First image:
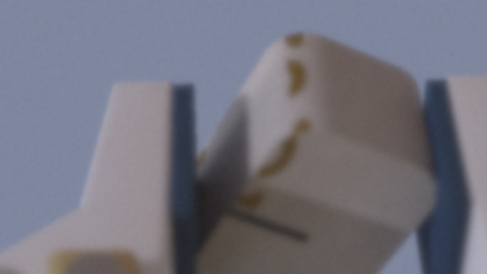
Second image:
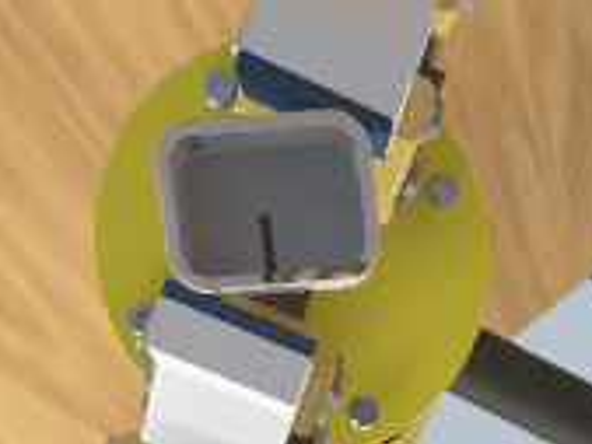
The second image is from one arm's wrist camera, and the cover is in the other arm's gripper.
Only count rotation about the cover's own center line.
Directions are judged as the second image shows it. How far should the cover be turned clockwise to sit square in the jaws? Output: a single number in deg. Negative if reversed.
27.4

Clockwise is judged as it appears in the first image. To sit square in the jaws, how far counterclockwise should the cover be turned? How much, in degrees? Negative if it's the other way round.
27.4

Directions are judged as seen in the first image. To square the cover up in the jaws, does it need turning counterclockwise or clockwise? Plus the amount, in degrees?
counterclockwise, 27.4°

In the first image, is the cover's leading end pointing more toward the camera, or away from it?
away

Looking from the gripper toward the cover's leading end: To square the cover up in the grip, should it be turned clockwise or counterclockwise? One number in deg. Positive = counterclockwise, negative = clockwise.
27.4
